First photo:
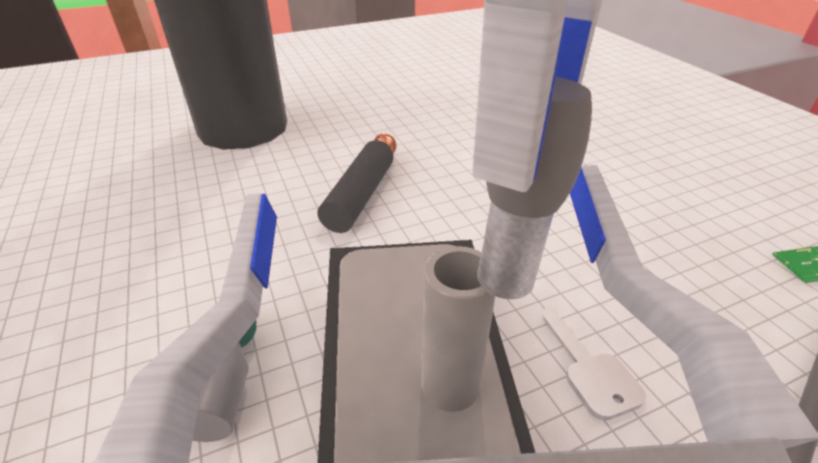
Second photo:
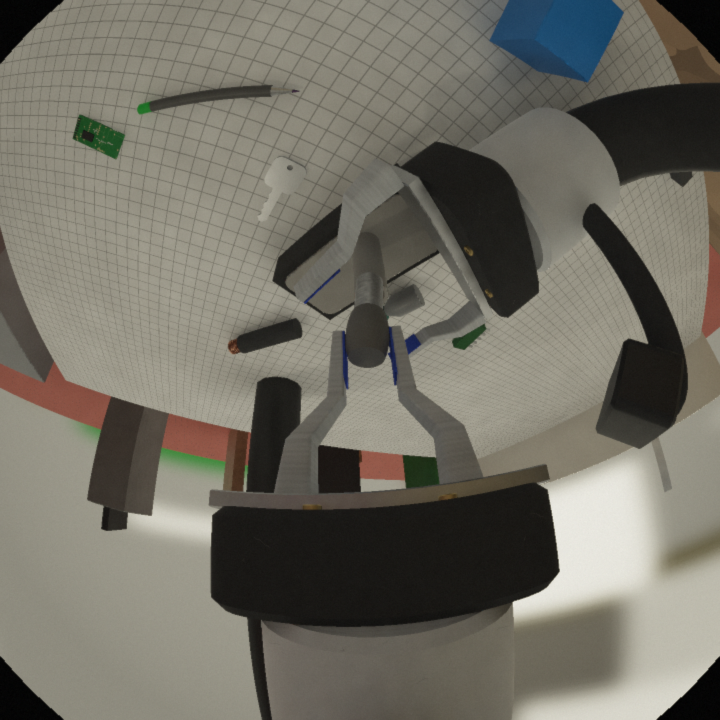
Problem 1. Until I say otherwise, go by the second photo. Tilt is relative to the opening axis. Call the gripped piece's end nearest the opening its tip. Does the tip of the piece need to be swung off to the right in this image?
No.
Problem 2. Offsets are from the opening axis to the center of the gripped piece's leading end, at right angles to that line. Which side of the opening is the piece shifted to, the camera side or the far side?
The camera side, 10.8 mm.
